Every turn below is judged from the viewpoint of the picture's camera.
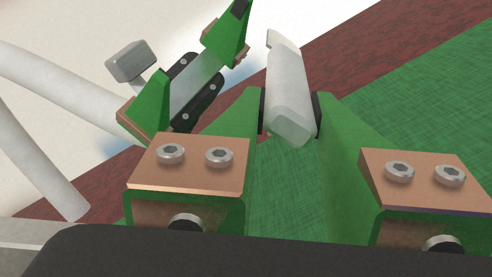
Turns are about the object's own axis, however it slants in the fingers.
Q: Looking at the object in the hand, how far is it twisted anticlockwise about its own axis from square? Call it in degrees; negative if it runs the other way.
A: -30
